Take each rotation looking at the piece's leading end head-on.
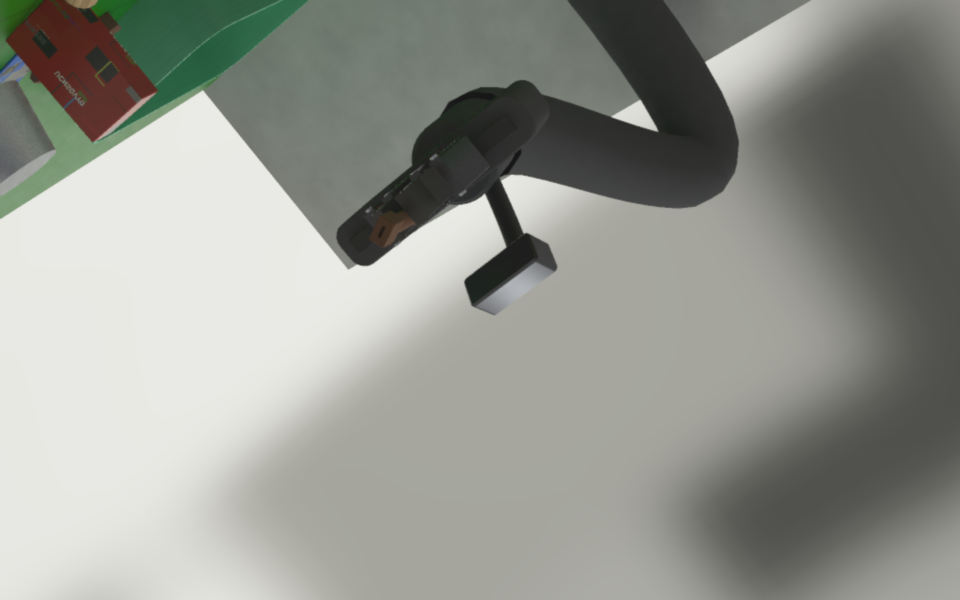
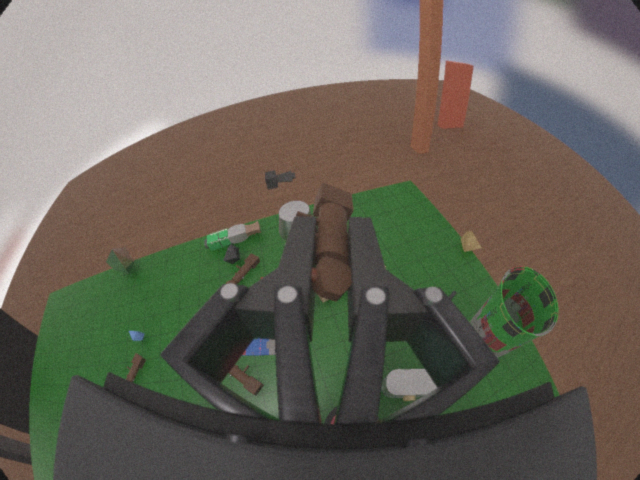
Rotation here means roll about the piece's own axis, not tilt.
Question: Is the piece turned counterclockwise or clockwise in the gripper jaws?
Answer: Counterclockwise
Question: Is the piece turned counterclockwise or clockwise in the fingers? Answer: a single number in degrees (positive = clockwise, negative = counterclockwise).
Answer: -23.0
